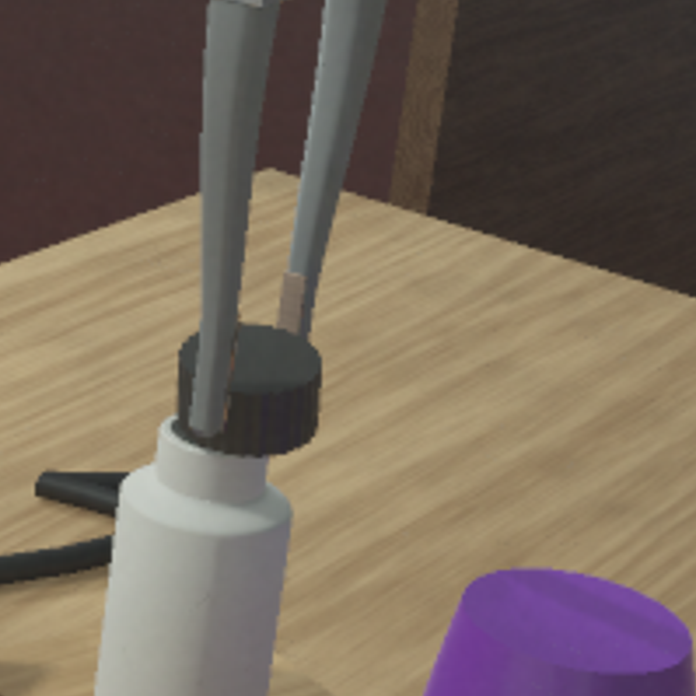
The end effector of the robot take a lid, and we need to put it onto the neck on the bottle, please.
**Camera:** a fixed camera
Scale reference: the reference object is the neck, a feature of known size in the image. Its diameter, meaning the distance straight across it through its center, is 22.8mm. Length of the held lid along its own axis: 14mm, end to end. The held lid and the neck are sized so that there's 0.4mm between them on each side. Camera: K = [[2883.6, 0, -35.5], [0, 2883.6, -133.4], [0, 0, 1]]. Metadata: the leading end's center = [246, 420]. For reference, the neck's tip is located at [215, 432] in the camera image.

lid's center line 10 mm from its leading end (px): [249, 376]
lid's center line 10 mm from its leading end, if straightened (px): [253, 373]
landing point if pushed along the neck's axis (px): [243, 442]
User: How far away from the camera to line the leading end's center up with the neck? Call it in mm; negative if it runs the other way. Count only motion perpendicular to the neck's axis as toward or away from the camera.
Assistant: +2.7
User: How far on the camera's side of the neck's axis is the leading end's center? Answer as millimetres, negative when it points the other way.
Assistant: +2.7
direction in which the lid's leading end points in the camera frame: [-0.02, 0.94, 0.34]
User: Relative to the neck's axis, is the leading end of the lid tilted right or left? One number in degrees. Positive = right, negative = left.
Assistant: +4
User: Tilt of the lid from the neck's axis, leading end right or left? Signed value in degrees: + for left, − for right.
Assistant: -4
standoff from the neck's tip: 4.8 mm
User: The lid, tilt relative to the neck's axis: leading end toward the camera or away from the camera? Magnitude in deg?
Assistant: away, 9°
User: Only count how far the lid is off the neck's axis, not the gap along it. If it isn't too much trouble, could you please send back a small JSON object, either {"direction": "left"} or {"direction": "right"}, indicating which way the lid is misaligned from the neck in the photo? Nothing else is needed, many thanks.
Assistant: {"direction": "right"}
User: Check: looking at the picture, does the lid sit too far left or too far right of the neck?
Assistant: Too far right
